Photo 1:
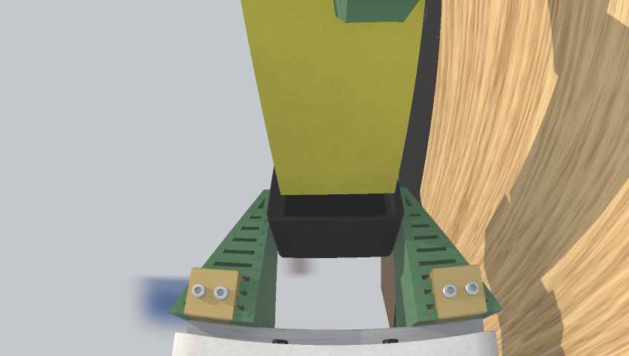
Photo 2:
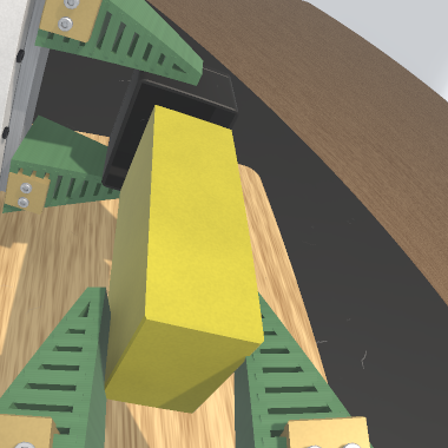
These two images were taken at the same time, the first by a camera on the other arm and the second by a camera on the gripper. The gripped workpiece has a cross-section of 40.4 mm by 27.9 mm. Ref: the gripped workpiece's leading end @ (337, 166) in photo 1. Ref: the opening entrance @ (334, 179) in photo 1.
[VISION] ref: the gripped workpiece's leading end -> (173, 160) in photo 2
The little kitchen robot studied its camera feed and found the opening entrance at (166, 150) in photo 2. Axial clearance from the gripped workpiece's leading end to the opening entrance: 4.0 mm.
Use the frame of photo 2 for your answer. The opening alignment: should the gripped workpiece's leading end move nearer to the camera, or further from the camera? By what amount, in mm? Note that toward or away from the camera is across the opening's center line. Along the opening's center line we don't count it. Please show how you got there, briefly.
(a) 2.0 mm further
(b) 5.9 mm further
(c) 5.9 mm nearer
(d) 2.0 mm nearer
Photo 2: tip at (173, 160), opening at (166, 150)
Photo 1: tip at (337, 166), opening at (334, 179)
Let g be the gap along the axis, d the offset away from photo 2's camera, and s the offset to the right in photo 2
s ≈ 2.5 mm
In photo 2 it looks 3.8 mm out along the axis: 0.56 g + 0.83 d - 0.01 s = 3.8
In photo 1 it looks 1.0 mm across the axis (right is positive): 0.94 d - 0.34 s = 1.0
Solving: g = 3.9 mm, d = 2.0 mm
Final answer: d
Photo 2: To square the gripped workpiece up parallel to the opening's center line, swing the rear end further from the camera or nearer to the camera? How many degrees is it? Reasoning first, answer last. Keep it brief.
Tip at (173, 160)
50 mm back along its center line: (173, 262)
If it were straight, that would be at (173, 262)
The difference has a component of 0.1 px further from the camera
At about 2.34 px/mm, that's 0.1 / 2.34 = 0.0 mm
Its rear end leans asin(0.0 / 50) = 0° that way
Final answer: 0 degrees
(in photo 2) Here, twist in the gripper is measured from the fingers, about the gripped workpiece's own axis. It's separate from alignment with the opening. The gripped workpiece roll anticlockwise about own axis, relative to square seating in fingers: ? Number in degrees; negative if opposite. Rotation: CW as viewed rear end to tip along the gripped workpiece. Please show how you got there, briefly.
Across its tip, its midline runs from (137, 150) to (206, 171)
Square in the fingers, that would run from (136, 161) to (209, 161)
So it's rolled about 20° clockwise
Final answer: -20
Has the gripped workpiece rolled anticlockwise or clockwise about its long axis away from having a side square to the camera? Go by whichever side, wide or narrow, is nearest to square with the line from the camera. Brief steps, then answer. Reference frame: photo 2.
Across its tip, its midline runs from (137, 150) to (206, 171)
Square to the camera, that would run from (136, 161) to (209, 161)
So it's rolled about 21° clockwise
Final answer: clockwise
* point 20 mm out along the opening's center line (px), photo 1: (333, 140)
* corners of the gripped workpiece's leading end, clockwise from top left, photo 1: (289, 144), (383, 142), (392, 192), (282, 194)
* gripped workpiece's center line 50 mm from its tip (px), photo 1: (334, 43)
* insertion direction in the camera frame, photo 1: [0.07, 0.67, 0.74]
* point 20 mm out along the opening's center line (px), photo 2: (165, 183)
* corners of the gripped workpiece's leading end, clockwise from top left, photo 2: (156, 105), (229, 129), (187, 208), (122, 190)
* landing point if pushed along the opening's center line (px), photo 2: (173, 154)
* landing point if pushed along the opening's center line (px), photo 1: (337, 173)
